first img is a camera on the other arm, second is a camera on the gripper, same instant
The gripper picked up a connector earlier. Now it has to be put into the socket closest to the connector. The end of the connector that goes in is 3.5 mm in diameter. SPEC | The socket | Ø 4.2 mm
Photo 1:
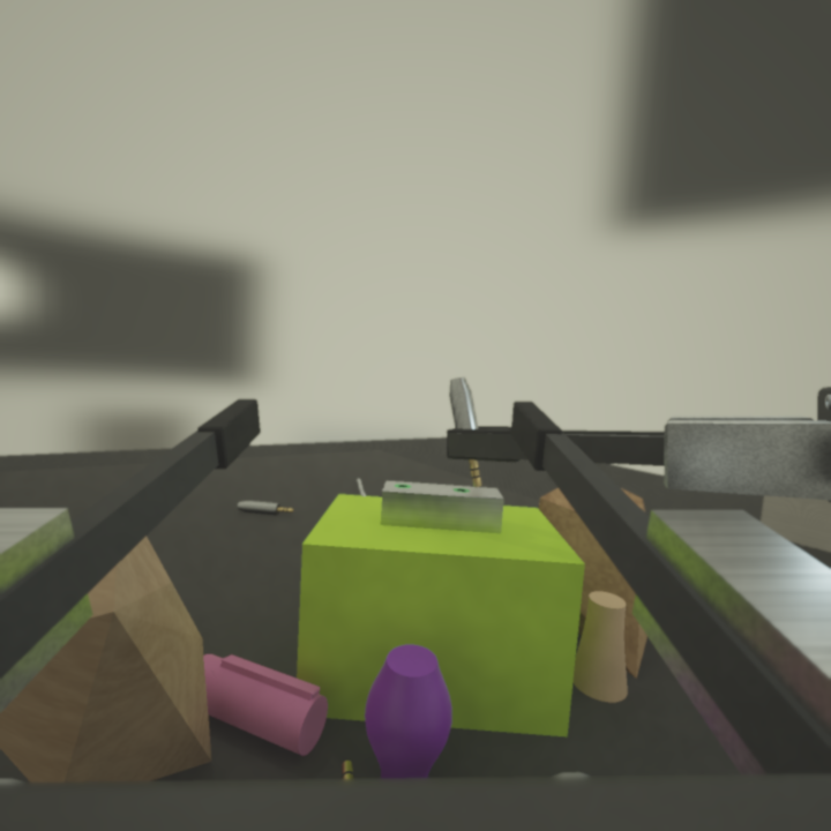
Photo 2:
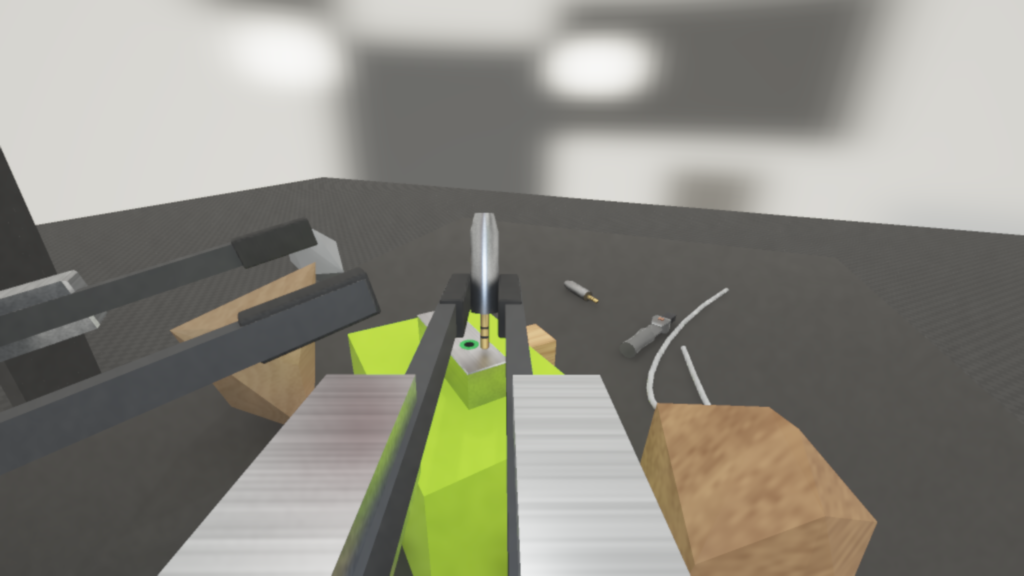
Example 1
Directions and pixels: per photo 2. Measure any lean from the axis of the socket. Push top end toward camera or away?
toward
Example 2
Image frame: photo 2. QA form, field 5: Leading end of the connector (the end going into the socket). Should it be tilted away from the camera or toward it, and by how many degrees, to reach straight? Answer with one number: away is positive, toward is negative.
16°
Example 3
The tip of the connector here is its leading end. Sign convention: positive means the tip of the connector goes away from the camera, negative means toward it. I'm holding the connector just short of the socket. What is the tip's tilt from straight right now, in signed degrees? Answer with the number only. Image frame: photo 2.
-16
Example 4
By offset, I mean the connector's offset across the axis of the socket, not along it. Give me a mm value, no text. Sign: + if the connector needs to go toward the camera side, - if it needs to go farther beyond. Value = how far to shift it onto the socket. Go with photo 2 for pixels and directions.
-5.4
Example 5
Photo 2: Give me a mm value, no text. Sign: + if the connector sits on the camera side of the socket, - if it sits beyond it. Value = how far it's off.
5.4
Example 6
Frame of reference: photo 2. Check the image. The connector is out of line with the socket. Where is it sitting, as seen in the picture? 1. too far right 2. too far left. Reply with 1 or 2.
1
